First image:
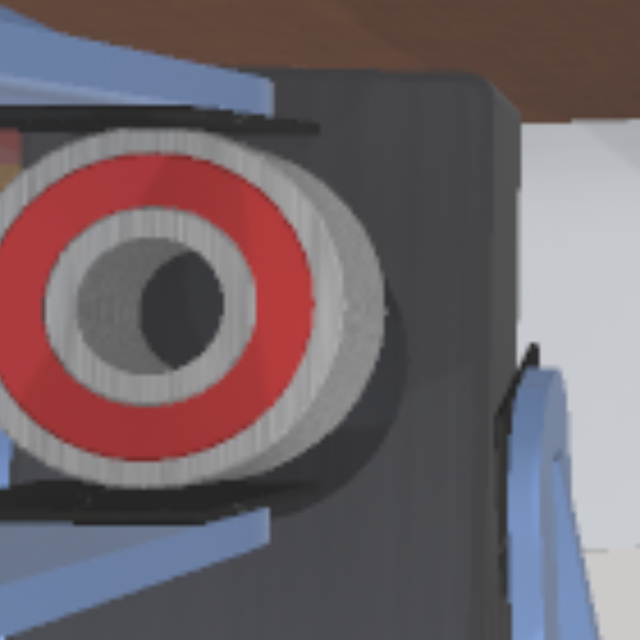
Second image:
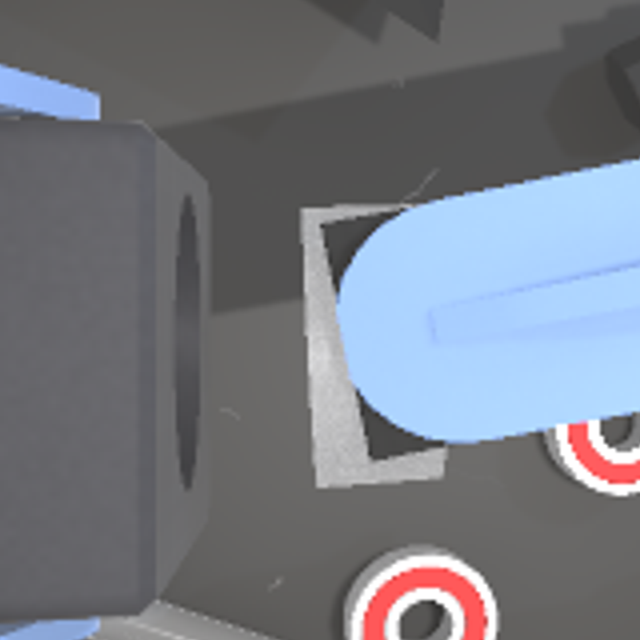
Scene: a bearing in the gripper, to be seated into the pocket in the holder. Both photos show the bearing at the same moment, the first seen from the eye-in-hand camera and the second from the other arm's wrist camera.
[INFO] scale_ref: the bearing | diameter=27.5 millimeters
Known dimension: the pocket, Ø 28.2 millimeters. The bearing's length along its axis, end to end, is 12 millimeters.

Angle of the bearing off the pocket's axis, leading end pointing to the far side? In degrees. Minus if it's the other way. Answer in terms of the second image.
0

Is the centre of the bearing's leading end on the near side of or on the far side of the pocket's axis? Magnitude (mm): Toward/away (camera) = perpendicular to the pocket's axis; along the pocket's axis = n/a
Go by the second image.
3.9 mm to the far side

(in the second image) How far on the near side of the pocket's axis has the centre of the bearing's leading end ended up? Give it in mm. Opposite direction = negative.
-3.9

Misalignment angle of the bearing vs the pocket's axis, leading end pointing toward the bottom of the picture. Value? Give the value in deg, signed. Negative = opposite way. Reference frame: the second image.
3

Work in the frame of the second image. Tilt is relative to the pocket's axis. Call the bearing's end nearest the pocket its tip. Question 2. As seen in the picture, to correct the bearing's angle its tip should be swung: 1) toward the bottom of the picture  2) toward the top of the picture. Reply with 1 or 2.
2
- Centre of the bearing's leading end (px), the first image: [207, 312]
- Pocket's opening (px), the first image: [235, 362]
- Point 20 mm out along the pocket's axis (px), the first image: [157, 359]
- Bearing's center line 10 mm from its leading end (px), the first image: [159, 307]
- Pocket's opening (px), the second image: [188, 341]
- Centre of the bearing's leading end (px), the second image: [310, 347]
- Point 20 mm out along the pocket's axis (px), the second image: [410, 340]
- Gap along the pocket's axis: 10.7 mm
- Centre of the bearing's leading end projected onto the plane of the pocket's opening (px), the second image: [192, 348]
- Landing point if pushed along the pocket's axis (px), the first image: [245, 317]
